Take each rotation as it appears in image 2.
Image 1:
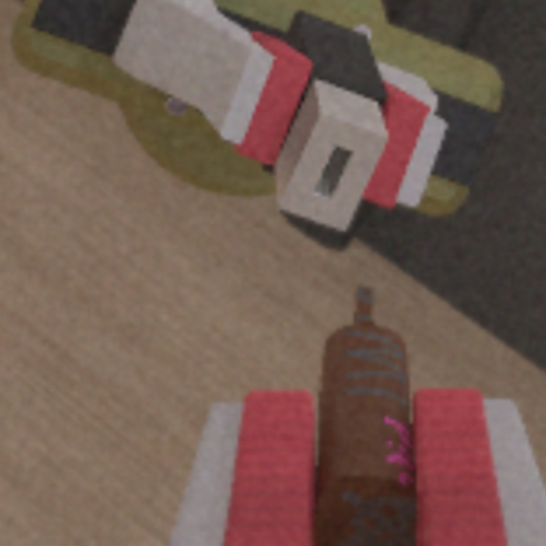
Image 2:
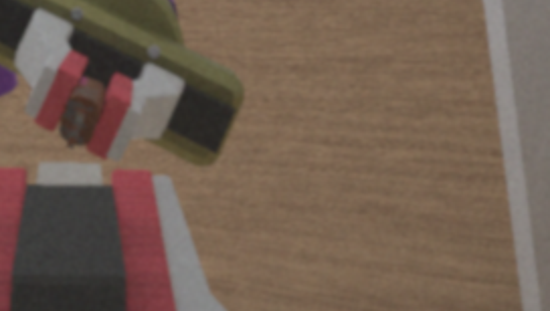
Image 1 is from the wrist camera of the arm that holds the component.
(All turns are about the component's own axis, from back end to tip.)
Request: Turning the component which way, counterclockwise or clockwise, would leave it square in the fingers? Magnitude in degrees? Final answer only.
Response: 6° clockwise
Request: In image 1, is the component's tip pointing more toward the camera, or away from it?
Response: Away
